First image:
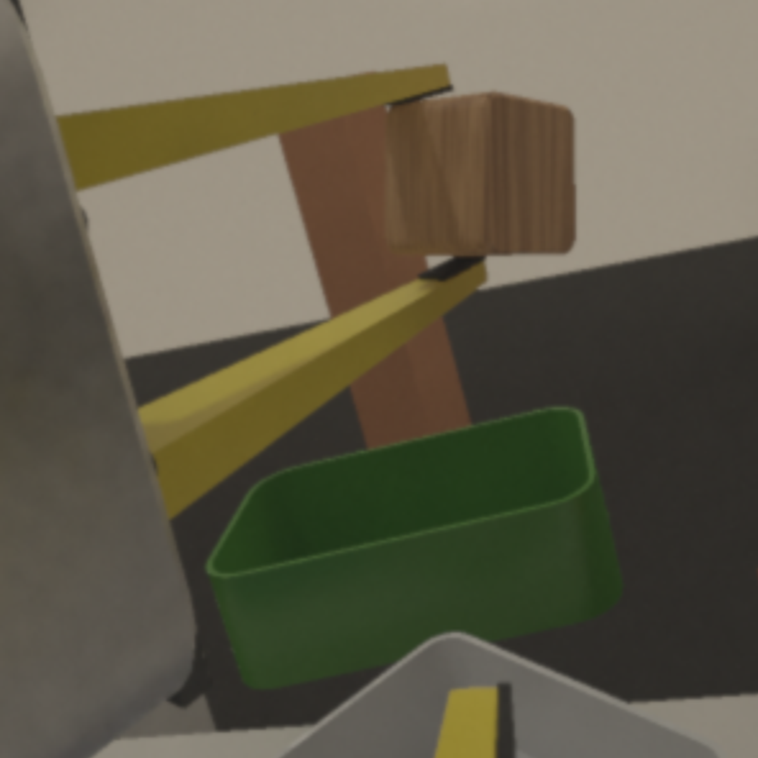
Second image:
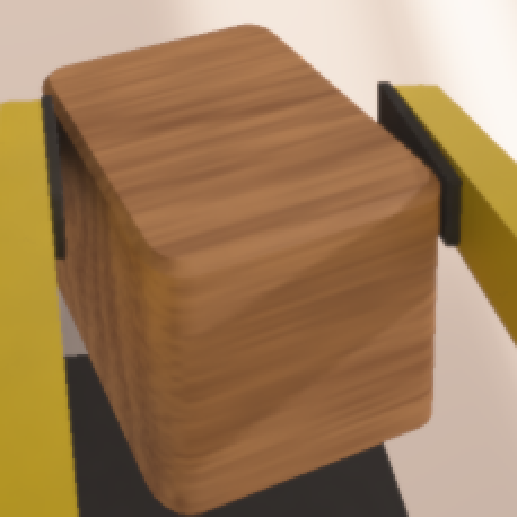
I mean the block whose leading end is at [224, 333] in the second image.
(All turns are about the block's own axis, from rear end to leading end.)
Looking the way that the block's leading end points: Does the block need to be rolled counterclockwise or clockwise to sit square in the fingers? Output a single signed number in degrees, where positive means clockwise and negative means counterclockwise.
17.0
